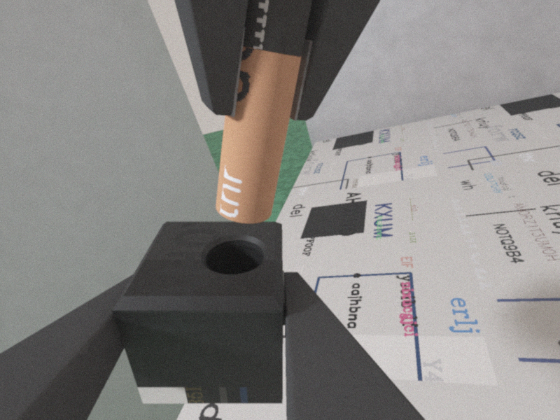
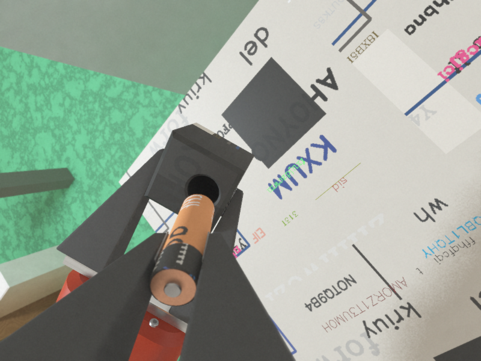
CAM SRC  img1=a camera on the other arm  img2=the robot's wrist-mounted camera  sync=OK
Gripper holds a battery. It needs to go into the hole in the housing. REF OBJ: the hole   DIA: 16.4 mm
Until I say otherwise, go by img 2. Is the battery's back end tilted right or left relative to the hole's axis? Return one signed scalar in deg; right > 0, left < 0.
9
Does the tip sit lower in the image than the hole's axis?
Yes
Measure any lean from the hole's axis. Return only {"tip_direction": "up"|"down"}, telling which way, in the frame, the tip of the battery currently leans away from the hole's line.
{"tip_direction": "up"}
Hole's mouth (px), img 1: [234, 252]
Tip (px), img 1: [243, 210]
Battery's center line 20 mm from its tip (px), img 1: [254, 134]
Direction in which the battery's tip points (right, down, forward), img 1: [-0.18, 0.87, 0.46]
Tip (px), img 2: [198, 208]
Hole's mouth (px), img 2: [202, 192]
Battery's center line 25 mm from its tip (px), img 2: [188, 239]
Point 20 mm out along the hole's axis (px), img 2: [188, 207]
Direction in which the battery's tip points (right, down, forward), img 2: [0.01, -0.36, 0.93]
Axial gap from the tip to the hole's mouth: 0.0144 m
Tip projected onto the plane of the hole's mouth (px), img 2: [207, 197]
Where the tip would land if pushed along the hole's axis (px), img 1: [246, 255]
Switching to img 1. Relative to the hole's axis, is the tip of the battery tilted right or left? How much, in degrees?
Left, 10 degrees
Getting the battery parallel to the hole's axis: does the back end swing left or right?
Left
